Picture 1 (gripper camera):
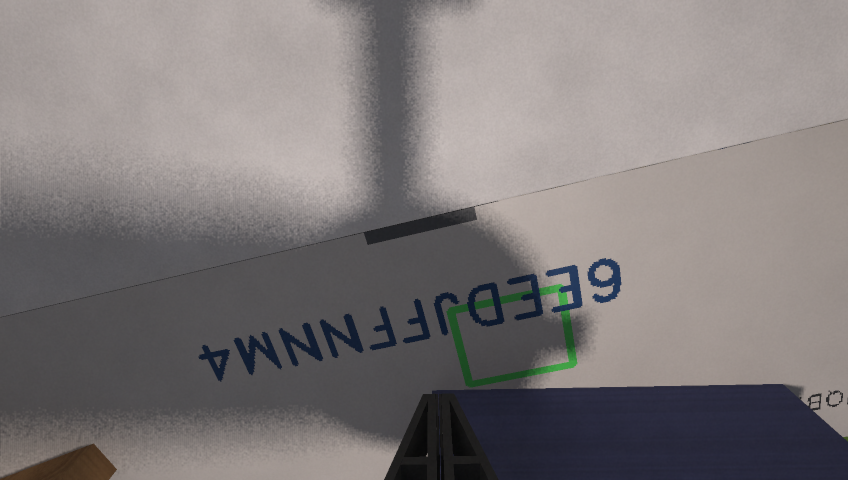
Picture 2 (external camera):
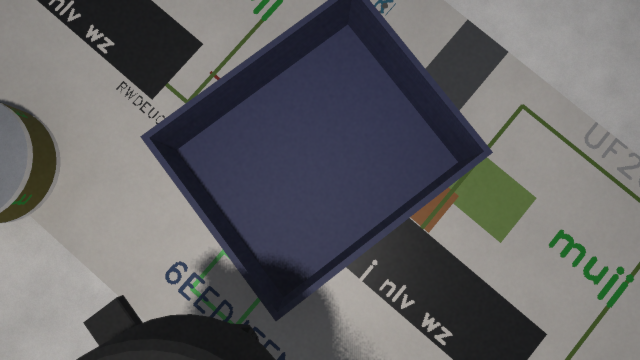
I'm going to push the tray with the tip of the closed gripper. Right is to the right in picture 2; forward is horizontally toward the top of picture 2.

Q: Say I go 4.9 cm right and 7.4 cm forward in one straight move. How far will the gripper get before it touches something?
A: About 1.6 cm
